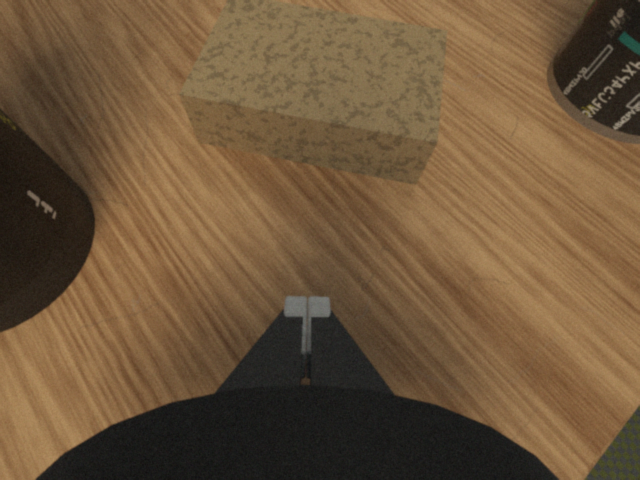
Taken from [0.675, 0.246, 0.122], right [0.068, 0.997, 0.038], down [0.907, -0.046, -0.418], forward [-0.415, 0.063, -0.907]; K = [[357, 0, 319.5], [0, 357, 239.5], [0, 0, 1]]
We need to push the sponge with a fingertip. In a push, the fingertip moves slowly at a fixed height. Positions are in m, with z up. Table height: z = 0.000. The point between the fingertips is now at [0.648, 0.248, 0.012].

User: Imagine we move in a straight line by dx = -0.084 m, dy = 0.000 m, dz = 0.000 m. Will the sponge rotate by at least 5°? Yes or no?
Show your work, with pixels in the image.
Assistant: The push goes from [307, 307] to [295, 104].
In the image, it goes mostly up.
The center of mass is at [321, 87].
The push's line passes left of the center of mass.
Pushing up, left of the center of mass, turns it clockwise.
Answer: Yes
